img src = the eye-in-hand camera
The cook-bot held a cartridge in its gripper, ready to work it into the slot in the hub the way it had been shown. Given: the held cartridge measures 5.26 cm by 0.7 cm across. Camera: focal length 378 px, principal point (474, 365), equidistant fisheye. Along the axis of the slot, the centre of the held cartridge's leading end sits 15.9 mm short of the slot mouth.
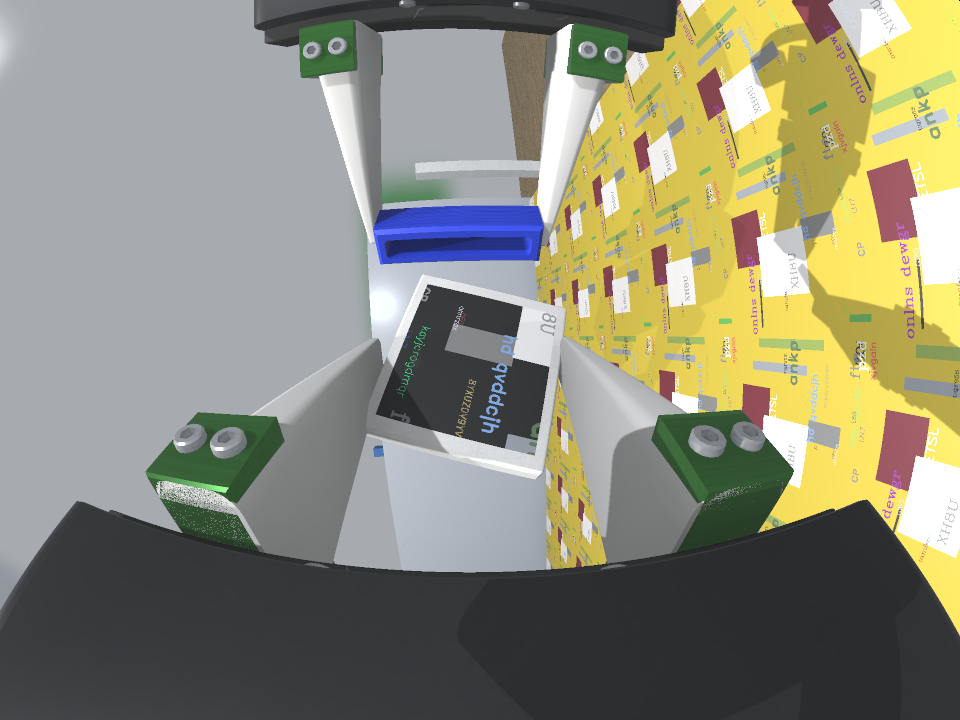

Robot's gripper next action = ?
Tilt the cartridge's tail end 15° right and 5° towards the camera, pivoting on its leading end. Twist it 6° counterclockwise, as seen from its tail end. Move the cartridge 12.2 mm left and 10.1 mm towards the camera. Then slide it straight in.

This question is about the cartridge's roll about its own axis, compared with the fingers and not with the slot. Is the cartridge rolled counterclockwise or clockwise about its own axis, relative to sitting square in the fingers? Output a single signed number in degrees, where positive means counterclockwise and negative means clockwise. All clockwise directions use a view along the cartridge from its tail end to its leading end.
-5
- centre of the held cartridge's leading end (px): (493, 294)
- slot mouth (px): (458, 246)
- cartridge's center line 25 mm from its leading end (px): (477, 352)
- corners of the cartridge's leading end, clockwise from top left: (425, 274), (564, 308), (560, 316), (425, 283)
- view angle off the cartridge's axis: 49°
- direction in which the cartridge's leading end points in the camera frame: [0.23, -0.83, 0.50]
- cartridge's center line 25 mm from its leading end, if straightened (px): (497, 350)
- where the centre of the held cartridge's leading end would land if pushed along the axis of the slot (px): (491, 266)
